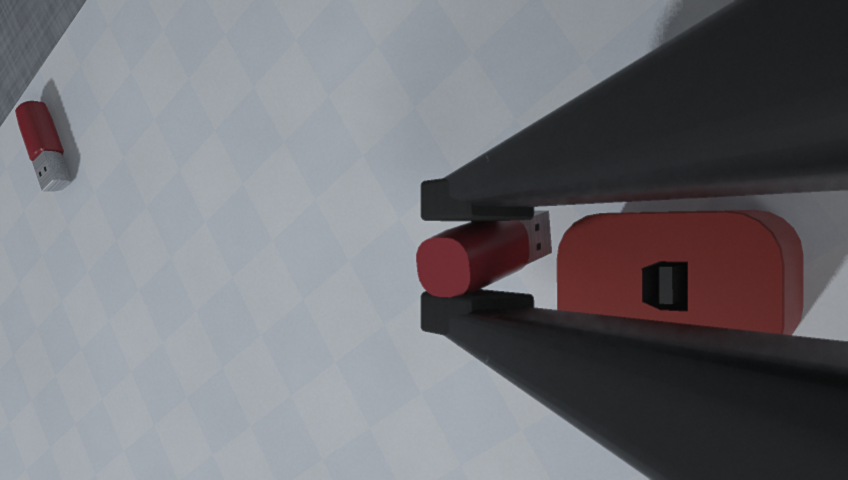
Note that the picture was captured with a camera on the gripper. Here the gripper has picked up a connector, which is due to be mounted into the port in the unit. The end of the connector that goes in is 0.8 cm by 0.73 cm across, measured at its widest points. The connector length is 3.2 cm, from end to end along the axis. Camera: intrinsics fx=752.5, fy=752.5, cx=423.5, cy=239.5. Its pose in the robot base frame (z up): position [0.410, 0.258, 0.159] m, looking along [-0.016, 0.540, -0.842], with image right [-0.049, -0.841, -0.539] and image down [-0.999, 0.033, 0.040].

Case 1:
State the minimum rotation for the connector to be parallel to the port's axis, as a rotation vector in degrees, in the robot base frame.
[2, 8, 0]

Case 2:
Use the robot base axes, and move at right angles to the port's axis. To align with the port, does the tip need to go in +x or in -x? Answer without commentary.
-x

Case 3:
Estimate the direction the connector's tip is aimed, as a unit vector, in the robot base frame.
[0.14, -0.04, -0.99]

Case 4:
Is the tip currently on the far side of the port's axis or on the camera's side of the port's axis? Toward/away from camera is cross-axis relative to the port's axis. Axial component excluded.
Far side

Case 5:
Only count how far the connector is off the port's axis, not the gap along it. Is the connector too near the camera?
No

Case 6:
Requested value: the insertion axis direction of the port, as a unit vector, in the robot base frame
[0.00, 0.00, -1.00]

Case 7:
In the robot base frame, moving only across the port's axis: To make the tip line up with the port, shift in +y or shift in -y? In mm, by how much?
-y, 23.8 mm

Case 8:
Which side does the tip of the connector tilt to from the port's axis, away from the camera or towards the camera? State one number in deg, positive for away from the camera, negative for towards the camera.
-3

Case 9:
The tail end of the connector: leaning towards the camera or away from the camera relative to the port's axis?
Away

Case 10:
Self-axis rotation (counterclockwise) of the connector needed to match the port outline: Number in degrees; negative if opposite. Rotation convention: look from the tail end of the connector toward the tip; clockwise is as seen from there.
0
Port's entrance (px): [664, 285]
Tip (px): [533, 231]
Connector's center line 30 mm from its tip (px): [449, 264]
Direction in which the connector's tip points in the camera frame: [0.56, -0.18, 0.81]

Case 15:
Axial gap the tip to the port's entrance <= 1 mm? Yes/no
Yes
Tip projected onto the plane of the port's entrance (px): [534, 231]
